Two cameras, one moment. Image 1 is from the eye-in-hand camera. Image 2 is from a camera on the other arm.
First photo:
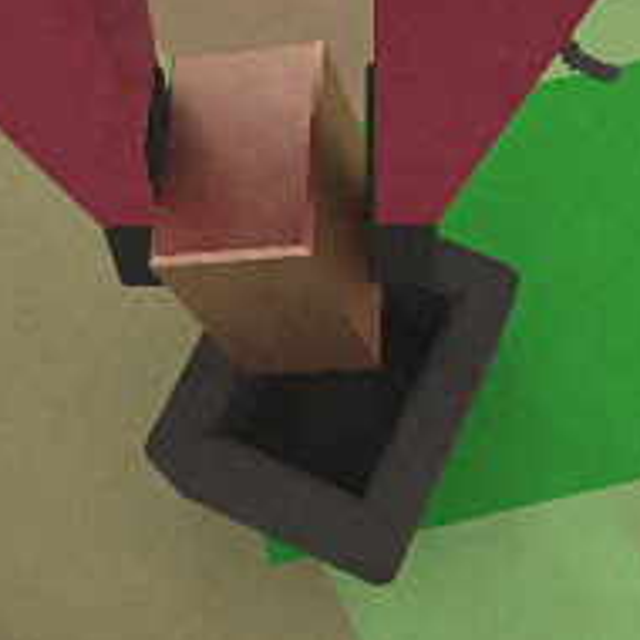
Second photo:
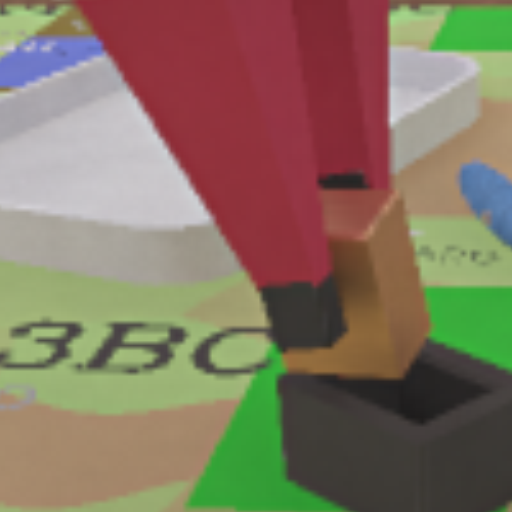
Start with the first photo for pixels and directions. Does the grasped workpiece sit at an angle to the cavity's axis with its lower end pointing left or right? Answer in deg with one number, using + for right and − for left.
11
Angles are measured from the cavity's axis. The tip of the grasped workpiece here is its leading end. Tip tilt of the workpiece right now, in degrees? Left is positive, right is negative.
-11°
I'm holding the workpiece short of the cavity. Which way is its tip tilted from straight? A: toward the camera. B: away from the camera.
A
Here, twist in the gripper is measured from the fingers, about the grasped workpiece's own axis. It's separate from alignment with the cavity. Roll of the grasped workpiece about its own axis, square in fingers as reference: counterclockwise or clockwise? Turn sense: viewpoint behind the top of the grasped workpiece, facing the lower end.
clockwise
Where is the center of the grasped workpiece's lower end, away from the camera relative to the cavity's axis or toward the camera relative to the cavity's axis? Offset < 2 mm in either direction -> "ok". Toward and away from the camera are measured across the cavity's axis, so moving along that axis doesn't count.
away
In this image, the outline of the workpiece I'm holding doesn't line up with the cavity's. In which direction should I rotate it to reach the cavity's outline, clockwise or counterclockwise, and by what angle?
Clockwise, 23°.
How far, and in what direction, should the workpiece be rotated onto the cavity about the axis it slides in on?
23 degrees clockwise
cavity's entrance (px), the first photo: [335, 362]
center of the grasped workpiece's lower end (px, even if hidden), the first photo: [317, 280]
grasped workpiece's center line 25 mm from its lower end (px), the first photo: [247, 166]
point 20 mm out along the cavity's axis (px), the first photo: [327, 304]
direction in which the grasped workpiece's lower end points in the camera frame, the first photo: [0.23, 0.38, 0.89]
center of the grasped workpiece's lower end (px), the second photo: [360, 352]
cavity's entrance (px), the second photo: [407, 381]
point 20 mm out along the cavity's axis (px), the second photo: [402, 273]
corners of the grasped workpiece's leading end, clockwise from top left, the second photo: [322, 327], [428, 333], [400, 379], [291, 371]
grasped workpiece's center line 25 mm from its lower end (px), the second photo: [327, 227]
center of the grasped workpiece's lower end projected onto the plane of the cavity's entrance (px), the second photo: [361, 379]
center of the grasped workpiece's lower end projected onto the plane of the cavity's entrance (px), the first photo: [320, 296]
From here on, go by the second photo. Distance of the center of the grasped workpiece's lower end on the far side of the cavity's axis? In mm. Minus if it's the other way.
1.5
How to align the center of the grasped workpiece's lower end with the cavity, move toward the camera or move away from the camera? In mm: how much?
toward, 1.5 mm
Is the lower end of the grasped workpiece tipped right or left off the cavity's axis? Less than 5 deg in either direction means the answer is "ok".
right
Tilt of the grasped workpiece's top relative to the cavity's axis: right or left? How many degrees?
left, 10 deg
